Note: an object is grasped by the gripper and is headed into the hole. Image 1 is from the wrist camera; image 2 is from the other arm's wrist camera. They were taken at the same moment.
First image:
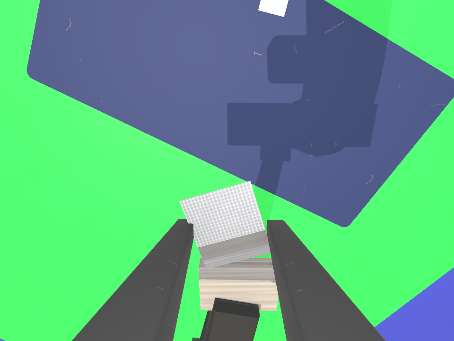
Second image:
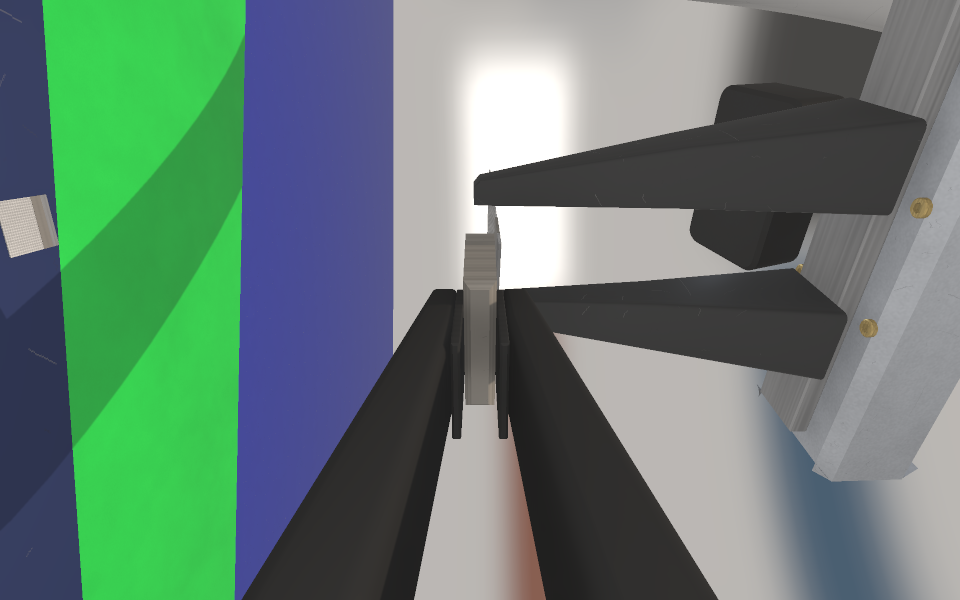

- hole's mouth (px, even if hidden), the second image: (480, 293)
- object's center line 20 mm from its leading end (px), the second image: (491, 230)
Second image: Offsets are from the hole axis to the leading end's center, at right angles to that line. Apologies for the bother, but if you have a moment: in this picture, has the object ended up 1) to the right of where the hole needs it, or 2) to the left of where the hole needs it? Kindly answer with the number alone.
1
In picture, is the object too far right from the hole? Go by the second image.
Yes
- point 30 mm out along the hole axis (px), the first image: (239, 196)
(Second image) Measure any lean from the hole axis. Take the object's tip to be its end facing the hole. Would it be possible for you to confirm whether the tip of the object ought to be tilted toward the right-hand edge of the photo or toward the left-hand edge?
It ought to be tilted toward the left-hand edge.
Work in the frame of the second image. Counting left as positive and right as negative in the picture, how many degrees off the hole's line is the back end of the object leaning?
3.4°
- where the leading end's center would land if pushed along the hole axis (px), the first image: (238, 270)
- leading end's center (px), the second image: (498, 282)
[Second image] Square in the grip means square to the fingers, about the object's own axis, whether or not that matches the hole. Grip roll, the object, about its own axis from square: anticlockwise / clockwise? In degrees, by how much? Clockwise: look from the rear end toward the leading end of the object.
0.7 deg clockwise
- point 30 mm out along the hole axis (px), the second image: (480, 241)
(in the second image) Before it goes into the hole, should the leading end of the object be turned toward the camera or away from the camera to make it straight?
toward
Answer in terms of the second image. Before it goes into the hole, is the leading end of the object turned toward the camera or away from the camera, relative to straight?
away
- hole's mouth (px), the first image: (238, 262)
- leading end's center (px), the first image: (238, 260)
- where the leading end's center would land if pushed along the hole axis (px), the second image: (498, 292)
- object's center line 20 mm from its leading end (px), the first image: (222, 215)
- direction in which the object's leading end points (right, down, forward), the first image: [0.30, 0.91, 0.28]
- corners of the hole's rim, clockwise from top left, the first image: (205, 261), (272, 261), (272, 264), (205, 263)
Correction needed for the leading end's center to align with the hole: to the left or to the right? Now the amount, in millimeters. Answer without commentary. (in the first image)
0 mm
